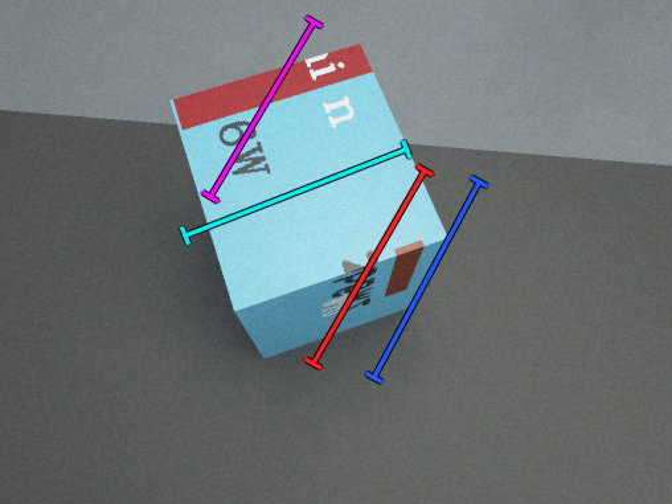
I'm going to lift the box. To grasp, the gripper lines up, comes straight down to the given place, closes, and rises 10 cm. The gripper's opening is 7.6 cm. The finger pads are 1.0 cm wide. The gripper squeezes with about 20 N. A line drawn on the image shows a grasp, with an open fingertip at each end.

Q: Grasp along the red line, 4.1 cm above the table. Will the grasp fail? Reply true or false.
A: true
